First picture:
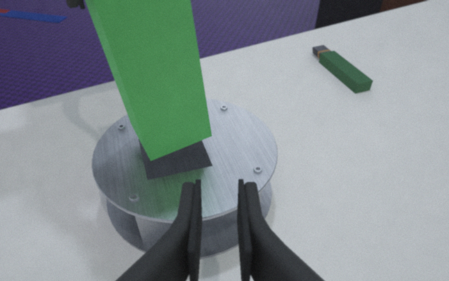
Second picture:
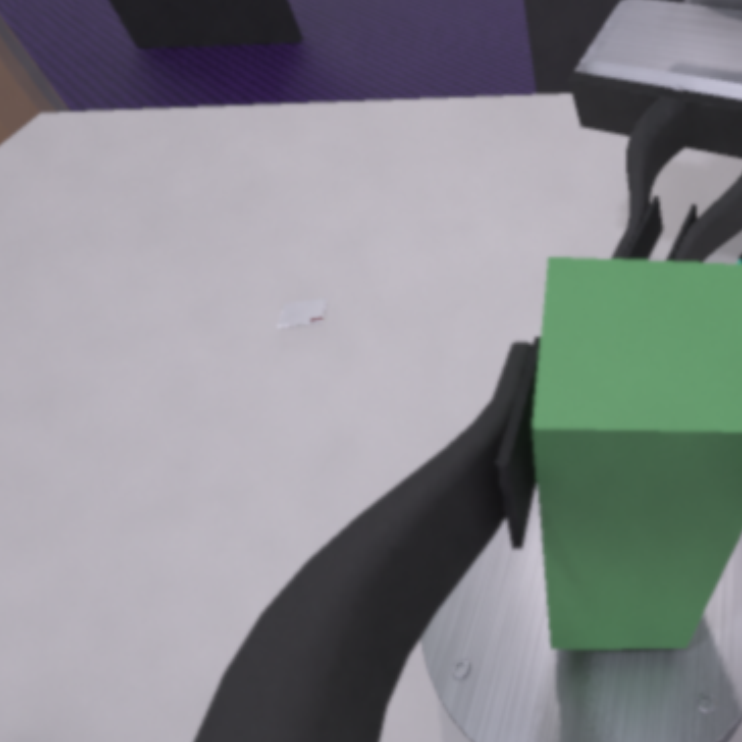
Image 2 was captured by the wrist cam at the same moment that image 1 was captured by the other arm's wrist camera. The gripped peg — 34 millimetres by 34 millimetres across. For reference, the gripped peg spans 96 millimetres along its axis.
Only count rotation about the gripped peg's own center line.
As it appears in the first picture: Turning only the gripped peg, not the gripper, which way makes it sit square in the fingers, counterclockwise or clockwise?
Clockwise
